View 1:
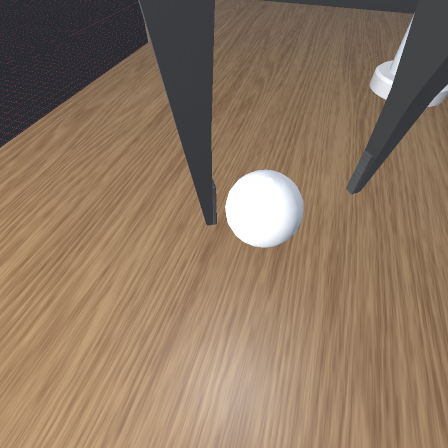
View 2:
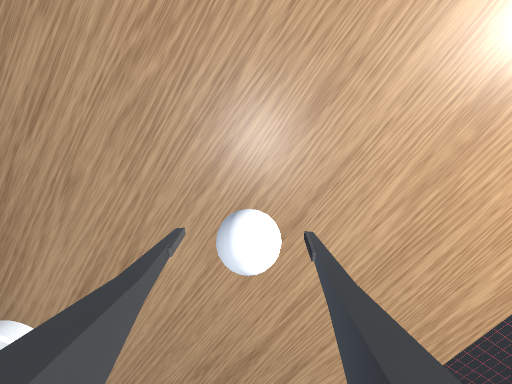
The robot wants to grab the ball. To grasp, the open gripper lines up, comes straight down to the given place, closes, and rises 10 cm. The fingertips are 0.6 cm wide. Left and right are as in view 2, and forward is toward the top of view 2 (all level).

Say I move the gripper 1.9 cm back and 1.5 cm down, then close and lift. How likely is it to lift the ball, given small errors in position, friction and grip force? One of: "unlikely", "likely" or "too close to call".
too close to call

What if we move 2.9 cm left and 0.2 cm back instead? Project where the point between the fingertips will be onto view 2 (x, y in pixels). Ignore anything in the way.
[202, 234]

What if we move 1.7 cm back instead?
[244, 254]

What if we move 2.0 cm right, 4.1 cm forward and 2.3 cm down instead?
[272, 166]

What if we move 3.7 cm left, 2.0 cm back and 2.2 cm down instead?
[200, 241]

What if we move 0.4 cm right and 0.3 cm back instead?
[249, 236]

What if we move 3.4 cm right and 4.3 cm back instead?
[290, 285]

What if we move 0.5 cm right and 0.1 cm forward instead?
[252, 231]
